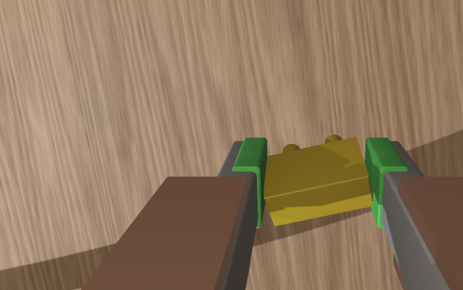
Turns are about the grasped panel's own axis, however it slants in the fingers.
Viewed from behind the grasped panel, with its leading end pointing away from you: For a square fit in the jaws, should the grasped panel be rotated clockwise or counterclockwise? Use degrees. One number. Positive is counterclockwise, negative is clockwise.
-13
